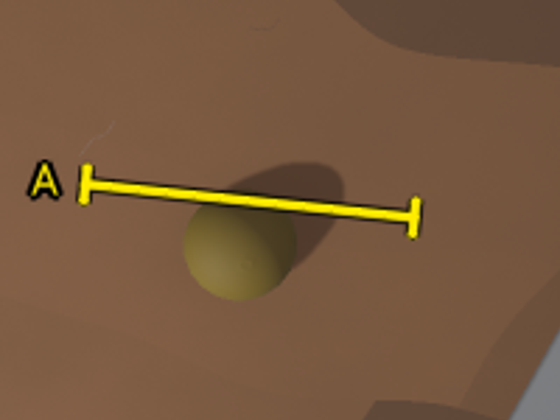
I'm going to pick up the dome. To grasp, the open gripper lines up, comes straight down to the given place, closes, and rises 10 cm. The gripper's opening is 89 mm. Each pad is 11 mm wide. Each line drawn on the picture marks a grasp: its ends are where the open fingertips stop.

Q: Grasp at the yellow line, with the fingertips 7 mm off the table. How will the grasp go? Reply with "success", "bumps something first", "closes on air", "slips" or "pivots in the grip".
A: slips
